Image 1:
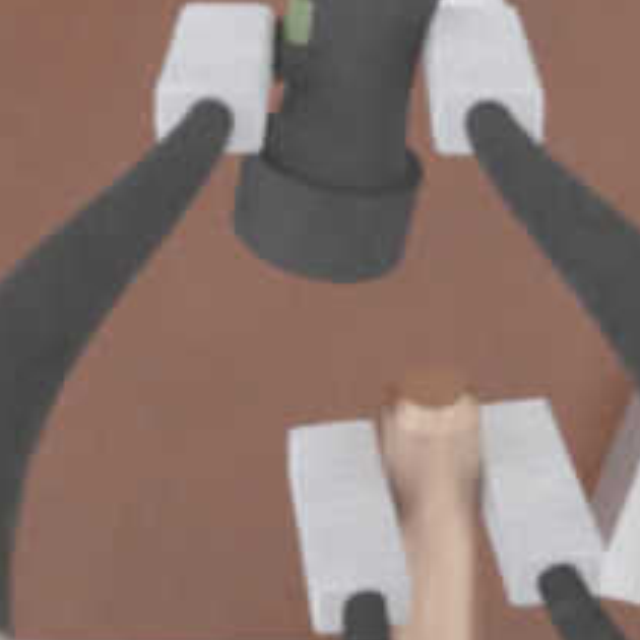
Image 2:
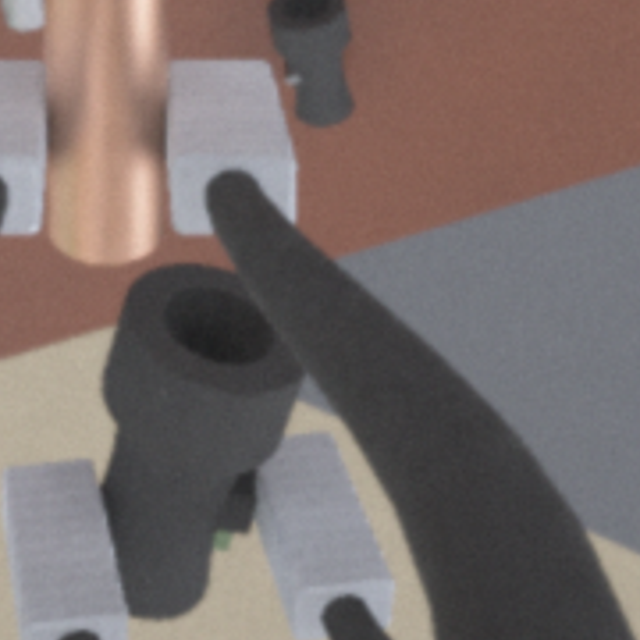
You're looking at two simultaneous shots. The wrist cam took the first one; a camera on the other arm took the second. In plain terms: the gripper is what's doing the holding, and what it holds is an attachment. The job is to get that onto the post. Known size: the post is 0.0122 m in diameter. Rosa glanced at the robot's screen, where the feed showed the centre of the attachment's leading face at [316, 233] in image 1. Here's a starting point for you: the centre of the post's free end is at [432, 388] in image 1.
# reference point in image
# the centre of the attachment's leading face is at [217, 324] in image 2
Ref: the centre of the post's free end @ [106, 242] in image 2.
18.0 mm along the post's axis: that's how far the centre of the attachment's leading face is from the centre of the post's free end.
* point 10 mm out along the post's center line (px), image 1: [431, 317]
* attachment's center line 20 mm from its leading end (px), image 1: [350, 88]
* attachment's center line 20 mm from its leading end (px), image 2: [174, 456]
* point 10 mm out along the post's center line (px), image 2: [105, 318]
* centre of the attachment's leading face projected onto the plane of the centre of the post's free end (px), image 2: [223, 194]
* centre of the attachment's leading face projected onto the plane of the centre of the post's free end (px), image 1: [320, 358]
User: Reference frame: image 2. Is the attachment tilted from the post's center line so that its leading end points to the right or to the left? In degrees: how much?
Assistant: 13 deg right
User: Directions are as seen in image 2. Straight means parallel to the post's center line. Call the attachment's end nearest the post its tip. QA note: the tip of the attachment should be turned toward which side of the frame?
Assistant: Left
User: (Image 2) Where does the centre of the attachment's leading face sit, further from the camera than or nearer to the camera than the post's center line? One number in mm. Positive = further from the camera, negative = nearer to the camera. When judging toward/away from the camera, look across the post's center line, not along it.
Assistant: 9.0
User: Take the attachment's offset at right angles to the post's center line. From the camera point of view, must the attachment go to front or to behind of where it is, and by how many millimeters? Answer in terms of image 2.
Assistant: To front, 9.0 mm
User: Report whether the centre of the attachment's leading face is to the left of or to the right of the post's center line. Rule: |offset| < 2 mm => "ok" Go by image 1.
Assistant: left
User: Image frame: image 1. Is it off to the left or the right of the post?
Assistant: left
